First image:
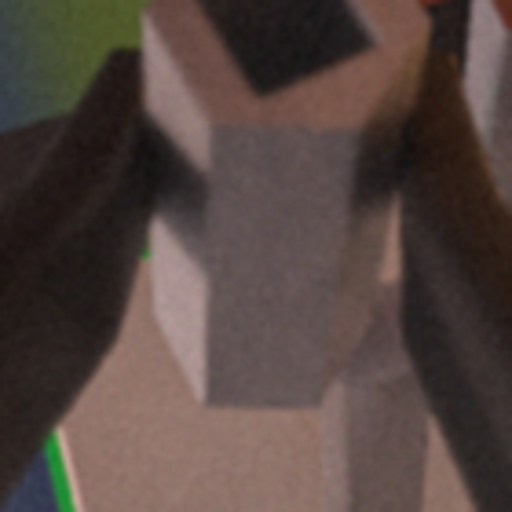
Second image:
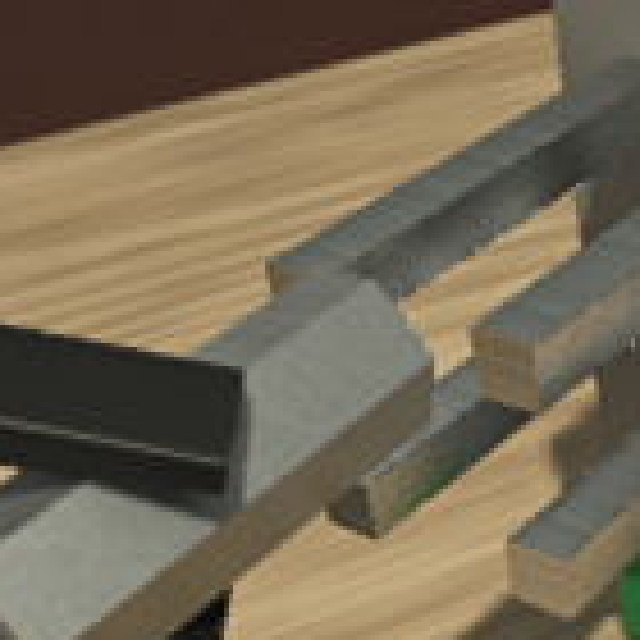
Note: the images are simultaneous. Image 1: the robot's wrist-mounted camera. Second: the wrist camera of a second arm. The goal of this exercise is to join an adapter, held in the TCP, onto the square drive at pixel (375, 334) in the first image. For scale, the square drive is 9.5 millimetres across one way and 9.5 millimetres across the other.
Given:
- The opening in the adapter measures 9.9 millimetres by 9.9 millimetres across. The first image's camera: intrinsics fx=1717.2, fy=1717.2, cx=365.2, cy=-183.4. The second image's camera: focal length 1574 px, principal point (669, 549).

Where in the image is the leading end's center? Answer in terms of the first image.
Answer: (263, 317)

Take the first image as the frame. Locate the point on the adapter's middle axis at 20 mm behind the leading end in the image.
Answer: (271, 213)

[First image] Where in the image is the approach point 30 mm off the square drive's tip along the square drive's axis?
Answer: (378, 191)

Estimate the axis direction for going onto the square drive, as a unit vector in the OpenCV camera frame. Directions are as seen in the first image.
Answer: [-0.01, 0.64, 0.77]

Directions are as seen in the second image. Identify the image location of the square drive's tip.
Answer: (505, 370)

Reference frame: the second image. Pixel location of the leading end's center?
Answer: (372, 347)

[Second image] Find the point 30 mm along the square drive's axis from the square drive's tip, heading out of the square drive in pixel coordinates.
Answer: (319, 508)

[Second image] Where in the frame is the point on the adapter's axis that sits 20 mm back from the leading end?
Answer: (229, 454)

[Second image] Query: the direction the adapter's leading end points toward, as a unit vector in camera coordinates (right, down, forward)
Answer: [0.58, -0.58, 0.57]

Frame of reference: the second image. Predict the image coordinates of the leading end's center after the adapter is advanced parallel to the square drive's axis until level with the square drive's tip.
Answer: (478, 276)

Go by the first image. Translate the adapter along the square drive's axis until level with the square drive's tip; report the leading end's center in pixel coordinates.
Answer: (270, 390)

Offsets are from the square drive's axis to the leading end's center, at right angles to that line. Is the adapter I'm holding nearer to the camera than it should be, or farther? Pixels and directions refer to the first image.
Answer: It's nearer than it should be.

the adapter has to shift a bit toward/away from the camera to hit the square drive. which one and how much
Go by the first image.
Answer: away, 5 mm

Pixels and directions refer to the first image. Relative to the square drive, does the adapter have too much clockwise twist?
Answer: No.

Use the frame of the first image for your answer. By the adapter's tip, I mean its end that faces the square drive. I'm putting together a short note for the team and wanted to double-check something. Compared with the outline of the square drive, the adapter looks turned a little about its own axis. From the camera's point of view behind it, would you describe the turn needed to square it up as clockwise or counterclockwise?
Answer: Clockwise

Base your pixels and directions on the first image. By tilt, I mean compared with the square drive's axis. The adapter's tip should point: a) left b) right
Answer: b

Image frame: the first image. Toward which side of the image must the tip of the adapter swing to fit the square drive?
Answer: Right

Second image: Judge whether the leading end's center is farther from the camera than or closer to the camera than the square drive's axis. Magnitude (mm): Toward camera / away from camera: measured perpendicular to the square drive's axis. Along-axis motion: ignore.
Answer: 6 mm closer

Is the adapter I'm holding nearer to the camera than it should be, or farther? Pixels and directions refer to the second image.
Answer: It's nearer than it should be.
